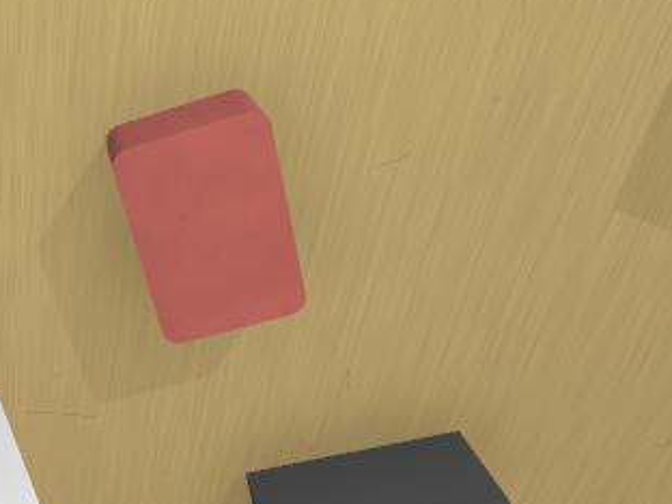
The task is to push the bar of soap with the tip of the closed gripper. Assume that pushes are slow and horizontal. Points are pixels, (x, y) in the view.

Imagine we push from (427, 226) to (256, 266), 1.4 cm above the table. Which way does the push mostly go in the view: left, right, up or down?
left

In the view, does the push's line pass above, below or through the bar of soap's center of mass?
Below it

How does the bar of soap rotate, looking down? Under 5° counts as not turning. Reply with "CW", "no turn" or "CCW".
CW
